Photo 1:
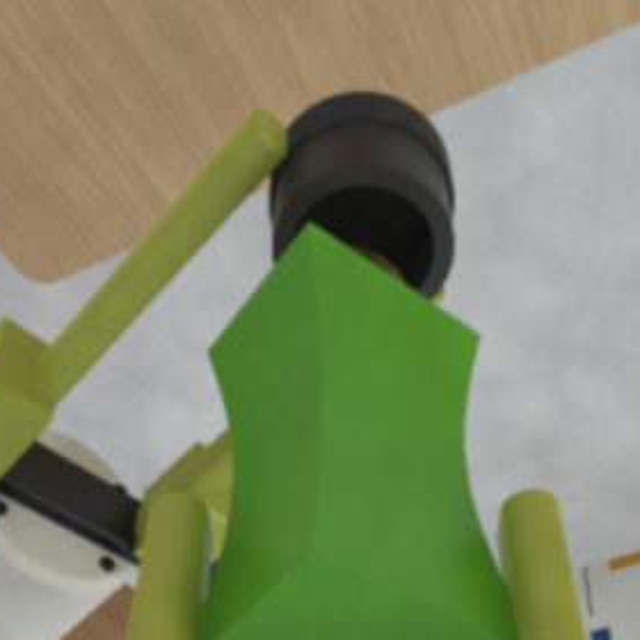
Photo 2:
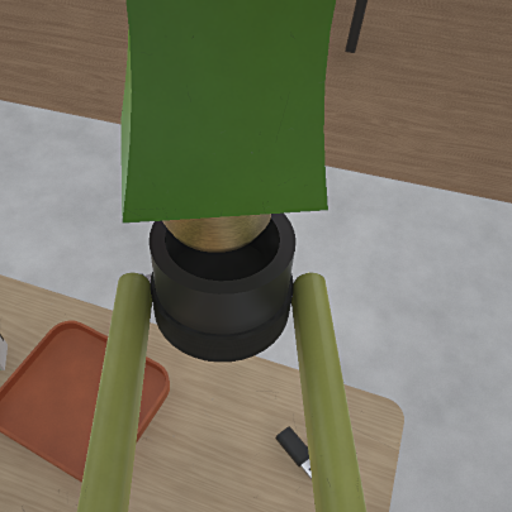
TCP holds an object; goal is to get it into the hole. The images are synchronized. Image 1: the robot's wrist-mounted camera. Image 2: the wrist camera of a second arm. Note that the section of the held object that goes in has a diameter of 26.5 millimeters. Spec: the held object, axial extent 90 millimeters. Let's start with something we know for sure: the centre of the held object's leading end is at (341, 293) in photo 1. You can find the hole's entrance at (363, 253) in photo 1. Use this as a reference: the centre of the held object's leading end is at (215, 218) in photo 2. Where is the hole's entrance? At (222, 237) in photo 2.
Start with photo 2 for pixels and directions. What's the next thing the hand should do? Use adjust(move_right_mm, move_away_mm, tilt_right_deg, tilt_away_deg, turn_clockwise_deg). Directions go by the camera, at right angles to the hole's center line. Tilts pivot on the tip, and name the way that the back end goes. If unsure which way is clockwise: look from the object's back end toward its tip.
adjust(1.8, 4.8, -1, 0, 0)
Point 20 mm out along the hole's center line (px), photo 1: (365, 309)
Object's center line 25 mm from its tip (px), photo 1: (345, 372)
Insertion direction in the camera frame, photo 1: [-0.01, -0.76, 0.65]
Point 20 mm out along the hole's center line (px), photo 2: (223, 176)
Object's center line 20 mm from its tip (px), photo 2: (217, 147)
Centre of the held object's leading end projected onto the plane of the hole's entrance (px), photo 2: (215, 250)
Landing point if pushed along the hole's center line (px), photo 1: (341, 262)
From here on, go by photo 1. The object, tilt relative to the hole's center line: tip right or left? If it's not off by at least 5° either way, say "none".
none
